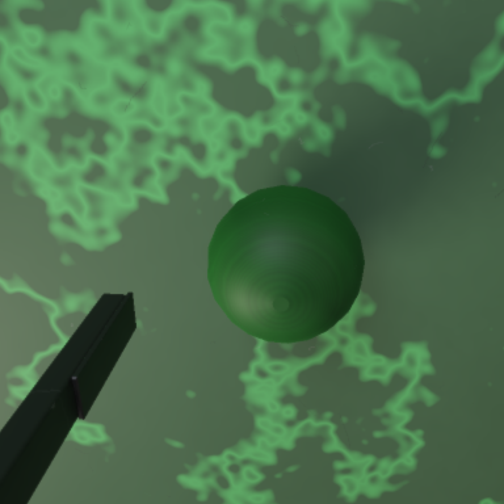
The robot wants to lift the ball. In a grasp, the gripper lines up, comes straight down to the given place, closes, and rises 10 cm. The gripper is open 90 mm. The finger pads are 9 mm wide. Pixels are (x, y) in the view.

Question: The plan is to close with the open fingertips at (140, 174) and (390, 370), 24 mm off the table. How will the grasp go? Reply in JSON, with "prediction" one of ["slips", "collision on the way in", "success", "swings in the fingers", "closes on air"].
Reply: {"prediction": "success"}
